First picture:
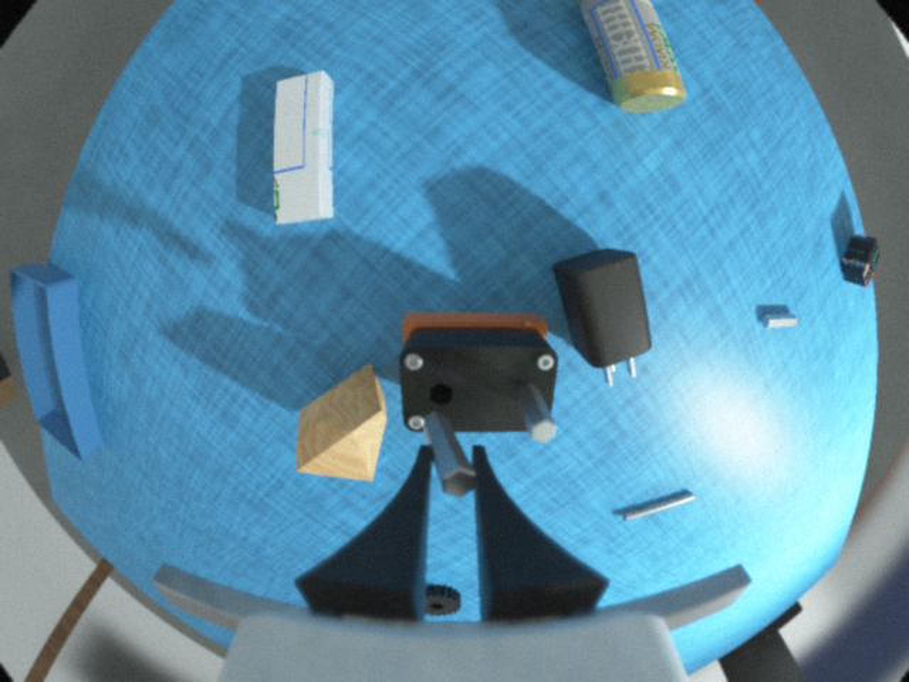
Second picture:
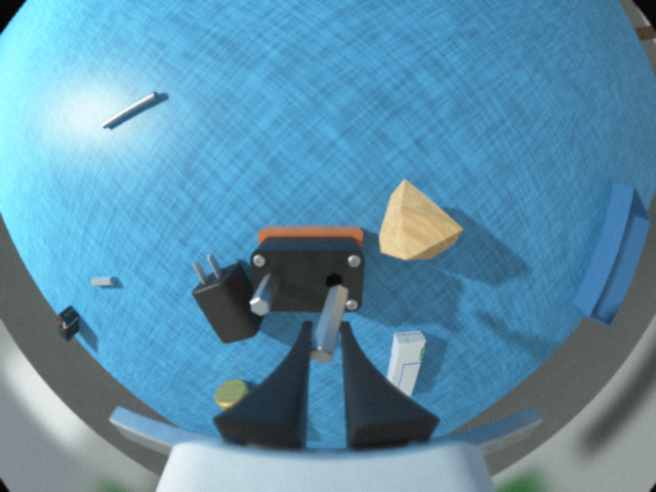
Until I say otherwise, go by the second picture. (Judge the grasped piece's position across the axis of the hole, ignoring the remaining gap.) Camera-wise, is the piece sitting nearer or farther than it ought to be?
nearer
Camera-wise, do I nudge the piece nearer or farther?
farther
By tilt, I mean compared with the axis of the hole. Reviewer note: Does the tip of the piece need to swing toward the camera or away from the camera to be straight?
The tip needs to swing 7.2° away from the camera.
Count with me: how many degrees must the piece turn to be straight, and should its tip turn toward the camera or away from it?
7.2 degrees, away from the camera.
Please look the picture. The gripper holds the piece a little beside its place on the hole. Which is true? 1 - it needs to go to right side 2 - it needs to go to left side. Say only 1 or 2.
2
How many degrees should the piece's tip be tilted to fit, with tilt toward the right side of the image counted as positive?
-12.6°
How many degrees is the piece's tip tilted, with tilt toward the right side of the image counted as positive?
12.6°
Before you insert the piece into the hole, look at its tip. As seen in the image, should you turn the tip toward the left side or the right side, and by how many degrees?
The left side, 12.6 degrees
